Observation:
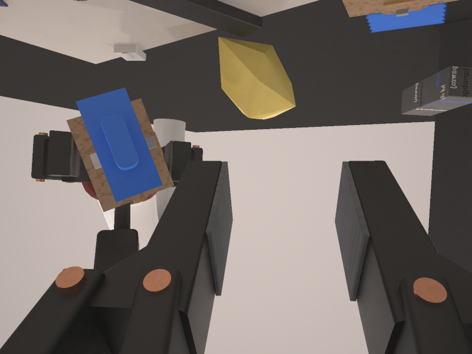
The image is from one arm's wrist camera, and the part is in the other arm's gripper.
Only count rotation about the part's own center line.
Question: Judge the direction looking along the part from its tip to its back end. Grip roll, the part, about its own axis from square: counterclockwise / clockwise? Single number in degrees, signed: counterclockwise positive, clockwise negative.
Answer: 24
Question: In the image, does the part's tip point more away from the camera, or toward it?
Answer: Toward
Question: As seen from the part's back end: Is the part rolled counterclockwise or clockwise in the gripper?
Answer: Clockwise
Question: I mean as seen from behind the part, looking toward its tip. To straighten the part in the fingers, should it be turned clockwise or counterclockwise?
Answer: Counterclockwise
